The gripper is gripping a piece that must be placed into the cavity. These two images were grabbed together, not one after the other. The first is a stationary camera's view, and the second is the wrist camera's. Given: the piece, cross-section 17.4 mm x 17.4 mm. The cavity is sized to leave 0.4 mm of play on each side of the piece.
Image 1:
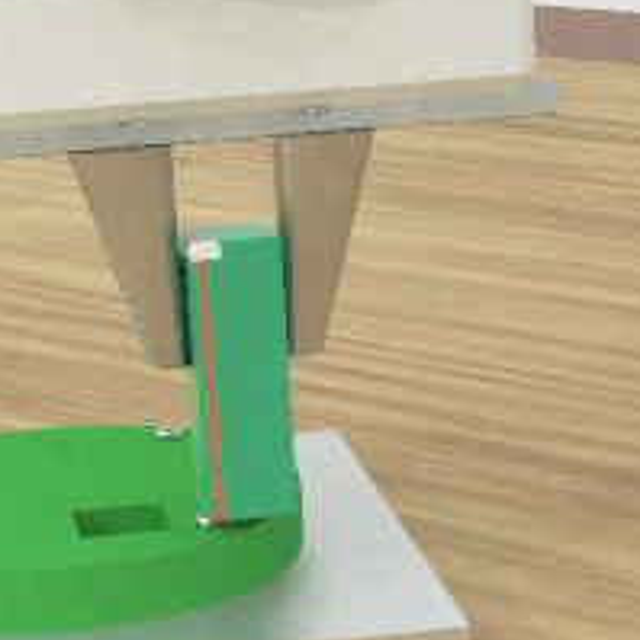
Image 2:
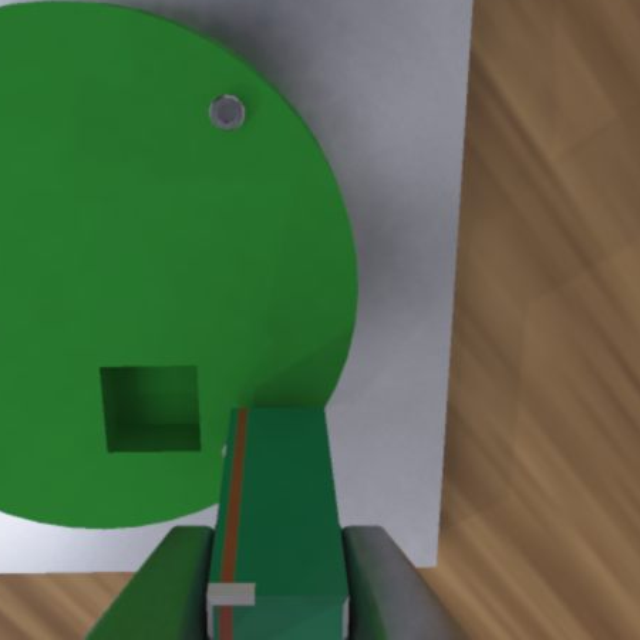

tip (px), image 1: x=247, y=508
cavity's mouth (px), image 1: x=122, y=520
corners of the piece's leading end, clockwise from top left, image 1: x=202, y=502, x=282, y=493, x=294, y=514, x=212, y=522
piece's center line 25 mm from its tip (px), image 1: x=239, y=383
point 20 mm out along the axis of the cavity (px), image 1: x=115, y=422
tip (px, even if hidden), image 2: x=277, y=448
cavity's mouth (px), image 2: x=151, y=409
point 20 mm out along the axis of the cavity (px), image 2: x=134, y=466
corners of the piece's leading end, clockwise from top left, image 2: x=235, y=410, x=320, y=410, x=319, y=486, x=236, y=486
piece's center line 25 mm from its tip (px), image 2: x=277, y=523
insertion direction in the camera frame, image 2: [-0.01, -0.33, 0.94]
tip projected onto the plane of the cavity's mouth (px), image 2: x=277, y=442
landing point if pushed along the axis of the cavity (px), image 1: x=248, y=519
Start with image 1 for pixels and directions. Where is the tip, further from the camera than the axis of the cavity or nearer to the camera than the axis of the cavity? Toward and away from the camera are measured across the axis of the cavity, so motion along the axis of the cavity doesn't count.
nearer
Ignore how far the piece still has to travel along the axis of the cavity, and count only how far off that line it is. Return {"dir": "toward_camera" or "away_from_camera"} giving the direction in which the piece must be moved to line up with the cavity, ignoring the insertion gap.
{"dir": "away_from_camera"}
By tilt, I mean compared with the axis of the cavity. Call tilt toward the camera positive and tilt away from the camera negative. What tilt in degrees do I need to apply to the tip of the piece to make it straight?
-2°
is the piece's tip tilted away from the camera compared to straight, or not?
no
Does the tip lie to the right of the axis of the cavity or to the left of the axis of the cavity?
right
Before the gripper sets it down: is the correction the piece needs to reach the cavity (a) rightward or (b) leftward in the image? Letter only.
b
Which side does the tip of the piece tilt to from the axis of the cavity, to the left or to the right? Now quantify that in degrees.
right, 1 degree
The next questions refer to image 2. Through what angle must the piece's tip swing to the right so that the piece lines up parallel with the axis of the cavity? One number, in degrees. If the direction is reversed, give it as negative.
-1
